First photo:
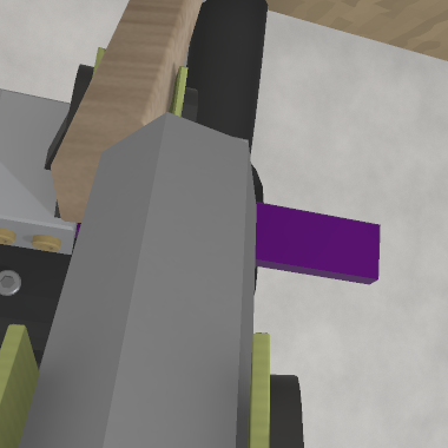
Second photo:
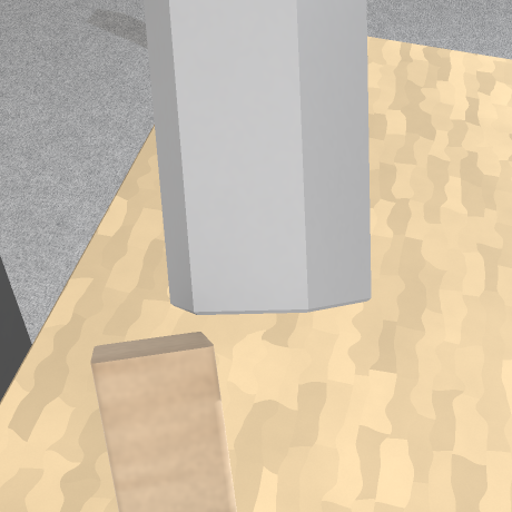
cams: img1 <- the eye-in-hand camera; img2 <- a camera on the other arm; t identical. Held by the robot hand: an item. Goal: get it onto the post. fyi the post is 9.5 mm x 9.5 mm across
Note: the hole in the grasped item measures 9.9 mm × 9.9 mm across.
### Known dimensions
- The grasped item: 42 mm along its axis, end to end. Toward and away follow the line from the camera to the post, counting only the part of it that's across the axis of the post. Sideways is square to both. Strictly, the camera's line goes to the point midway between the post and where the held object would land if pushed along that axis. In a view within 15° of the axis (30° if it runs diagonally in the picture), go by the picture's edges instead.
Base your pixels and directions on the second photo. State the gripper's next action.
Tilt the item's back end 3.7° to the left, pivoting on its leading end. Turn it 22.5° anticlockwise, as seen from its back end. Shift the item 10.8 mm to the left and 6.6 mm nearer to the camera. Then push it straight on.
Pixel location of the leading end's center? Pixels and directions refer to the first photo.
(182, 179)
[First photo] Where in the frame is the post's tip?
(93, 196)
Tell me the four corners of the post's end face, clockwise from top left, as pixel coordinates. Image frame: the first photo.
(49, 163), (128, 169), (134, 227), (61, 221)
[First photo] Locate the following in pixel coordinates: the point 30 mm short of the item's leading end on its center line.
(149, 397)
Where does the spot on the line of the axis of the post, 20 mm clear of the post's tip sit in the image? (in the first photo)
(45, 320)
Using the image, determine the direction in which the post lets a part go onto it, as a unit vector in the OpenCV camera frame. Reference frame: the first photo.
[0.07, -0.68, 0.73]
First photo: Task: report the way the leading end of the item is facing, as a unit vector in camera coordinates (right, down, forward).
[0.00, -0.68, 0.73]
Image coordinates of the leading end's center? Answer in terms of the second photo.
(269, 303)
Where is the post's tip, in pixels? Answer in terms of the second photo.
(151, 346)
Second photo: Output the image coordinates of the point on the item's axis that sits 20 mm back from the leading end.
(257, 73)
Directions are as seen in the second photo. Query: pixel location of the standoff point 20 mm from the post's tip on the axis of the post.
(108, 87)
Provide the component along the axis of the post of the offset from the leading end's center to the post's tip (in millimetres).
1.6 mm
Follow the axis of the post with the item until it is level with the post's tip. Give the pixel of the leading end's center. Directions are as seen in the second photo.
(271, 320)
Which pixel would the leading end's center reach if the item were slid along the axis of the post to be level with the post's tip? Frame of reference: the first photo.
(184, 170)
